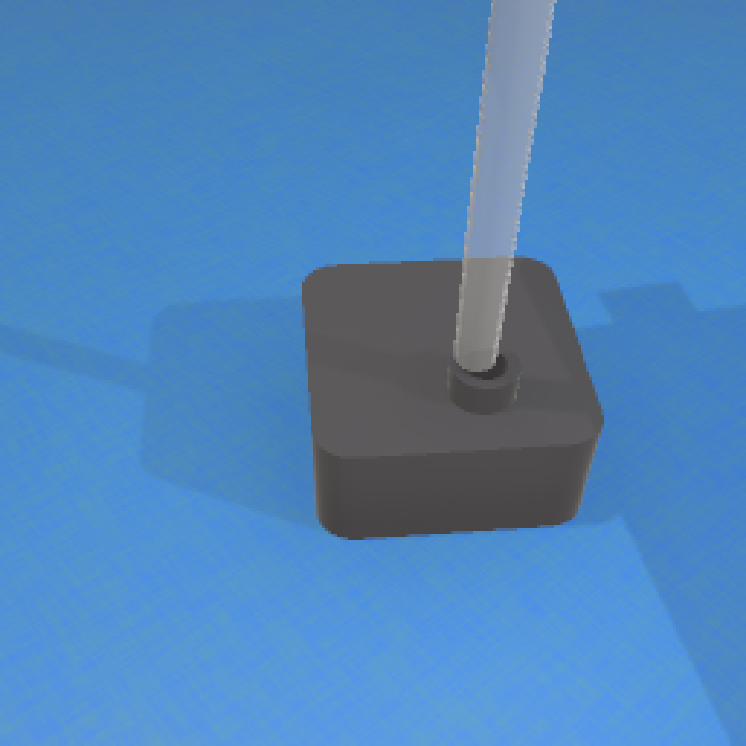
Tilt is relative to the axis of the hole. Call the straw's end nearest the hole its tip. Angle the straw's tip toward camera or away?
toward
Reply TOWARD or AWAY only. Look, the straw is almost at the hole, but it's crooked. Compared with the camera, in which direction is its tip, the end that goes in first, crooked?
AWAY
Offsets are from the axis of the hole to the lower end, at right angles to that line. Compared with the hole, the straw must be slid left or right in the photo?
Right
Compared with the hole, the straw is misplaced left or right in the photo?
Left
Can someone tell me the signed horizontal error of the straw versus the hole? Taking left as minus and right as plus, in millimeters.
-2.8 mm
